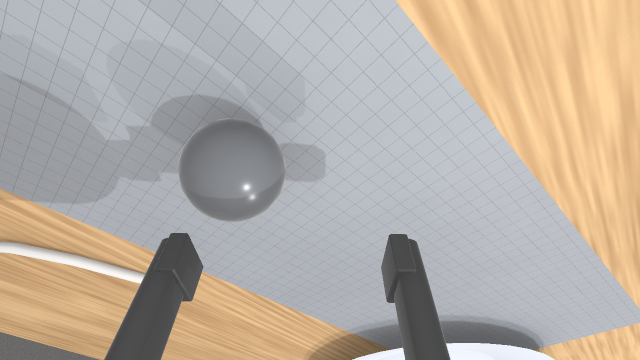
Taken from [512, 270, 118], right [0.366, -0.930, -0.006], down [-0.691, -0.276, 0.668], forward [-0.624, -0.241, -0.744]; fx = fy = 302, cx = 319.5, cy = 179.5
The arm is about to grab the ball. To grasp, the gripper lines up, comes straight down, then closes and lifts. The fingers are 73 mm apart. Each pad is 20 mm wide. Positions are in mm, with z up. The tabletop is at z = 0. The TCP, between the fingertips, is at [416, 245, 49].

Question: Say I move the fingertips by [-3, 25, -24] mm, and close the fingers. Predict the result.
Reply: It's held firmly, and lifts cleanly.

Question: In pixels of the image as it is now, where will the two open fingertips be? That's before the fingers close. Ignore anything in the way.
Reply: [154, 195] and [322, 196]

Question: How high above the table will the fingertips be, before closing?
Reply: 25 mm
